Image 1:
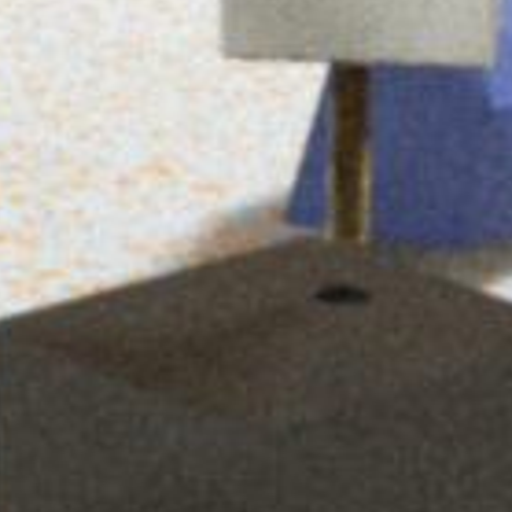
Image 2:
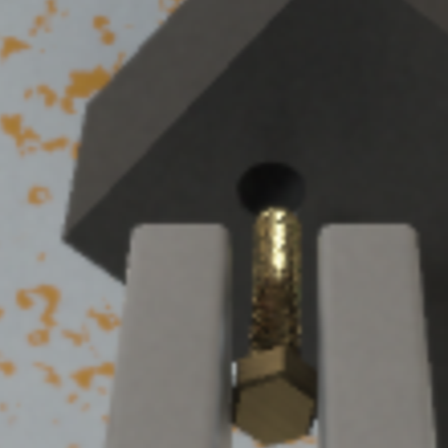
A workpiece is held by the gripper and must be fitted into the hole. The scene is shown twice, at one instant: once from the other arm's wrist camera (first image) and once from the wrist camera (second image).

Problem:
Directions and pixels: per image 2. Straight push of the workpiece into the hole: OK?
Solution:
Yes. It's lined up and straight, so push it straight in.
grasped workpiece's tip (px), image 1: (346, 237)
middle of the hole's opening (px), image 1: (341, 294)
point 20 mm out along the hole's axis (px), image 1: (348, 20)
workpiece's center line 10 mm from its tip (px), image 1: (350, 100)
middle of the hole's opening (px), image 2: (272, 192)
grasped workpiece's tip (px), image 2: (277, 227)
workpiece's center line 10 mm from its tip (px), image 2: (275, 322)
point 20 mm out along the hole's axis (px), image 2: (267, 386)
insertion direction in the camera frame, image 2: [0.00, -0.34, 0.94]
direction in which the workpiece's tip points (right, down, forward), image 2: [0.00, -0.34, 0.94]
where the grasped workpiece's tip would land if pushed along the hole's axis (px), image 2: (278, 189)
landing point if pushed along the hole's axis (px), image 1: (345, 296)
